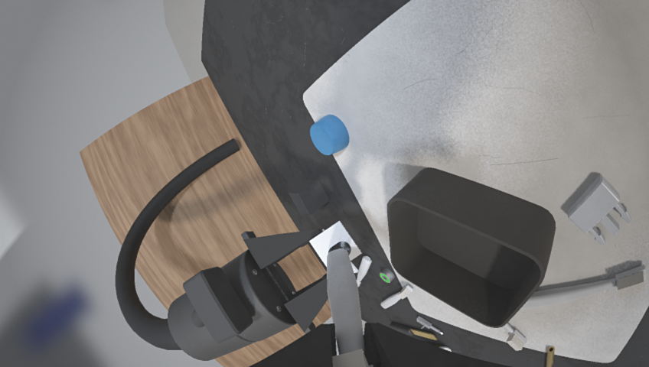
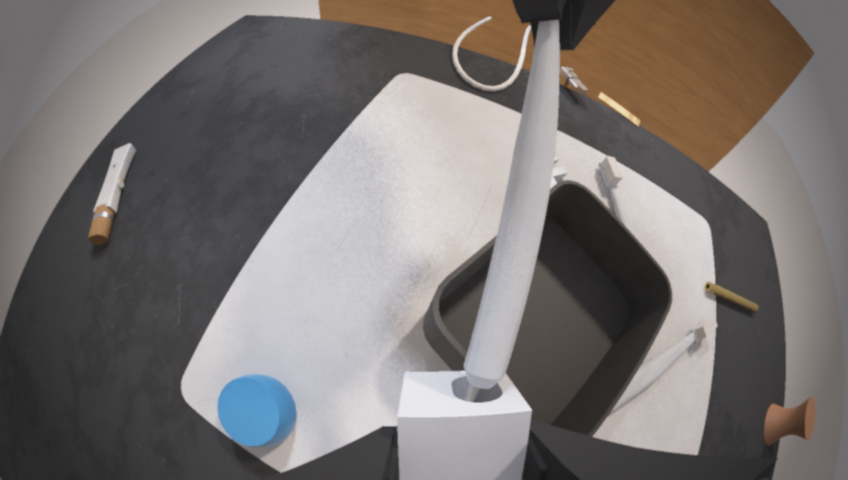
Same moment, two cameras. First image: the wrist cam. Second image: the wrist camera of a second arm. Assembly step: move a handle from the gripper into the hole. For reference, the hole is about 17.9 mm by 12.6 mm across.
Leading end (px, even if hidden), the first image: (337, 254)
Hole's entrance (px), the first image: (339, 251)
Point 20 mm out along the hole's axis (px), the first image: (338, 254)
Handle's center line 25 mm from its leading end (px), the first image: (339, 266)
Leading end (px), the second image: (480, 380)
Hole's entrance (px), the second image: (476, 387)
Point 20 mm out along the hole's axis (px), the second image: (478, 313)
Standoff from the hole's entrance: 3.0 mm
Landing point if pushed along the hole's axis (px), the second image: (480, 391)
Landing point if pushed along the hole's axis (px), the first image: (337, 254)
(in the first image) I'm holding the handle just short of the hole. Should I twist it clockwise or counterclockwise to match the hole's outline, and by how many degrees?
Counterclockwise, 16 degrees.
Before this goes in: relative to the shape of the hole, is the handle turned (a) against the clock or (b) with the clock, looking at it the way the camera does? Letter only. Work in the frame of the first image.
b
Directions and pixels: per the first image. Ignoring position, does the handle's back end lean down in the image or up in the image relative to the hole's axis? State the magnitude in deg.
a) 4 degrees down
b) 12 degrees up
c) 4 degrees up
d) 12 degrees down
d
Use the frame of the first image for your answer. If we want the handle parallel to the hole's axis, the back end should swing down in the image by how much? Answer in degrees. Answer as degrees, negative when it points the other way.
-12
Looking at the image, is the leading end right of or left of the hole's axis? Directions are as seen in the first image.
Left
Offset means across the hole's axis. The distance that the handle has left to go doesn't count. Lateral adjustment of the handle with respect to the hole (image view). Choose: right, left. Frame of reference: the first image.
Right
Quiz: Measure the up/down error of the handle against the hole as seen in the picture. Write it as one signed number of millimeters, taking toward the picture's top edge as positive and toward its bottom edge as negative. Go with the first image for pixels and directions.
-1.9 mm
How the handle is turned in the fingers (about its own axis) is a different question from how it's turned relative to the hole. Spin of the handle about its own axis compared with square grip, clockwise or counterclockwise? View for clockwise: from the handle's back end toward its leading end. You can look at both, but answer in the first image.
Counterclockwise
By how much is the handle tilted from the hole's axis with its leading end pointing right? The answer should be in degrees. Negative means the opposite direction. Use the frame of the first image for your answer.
-5
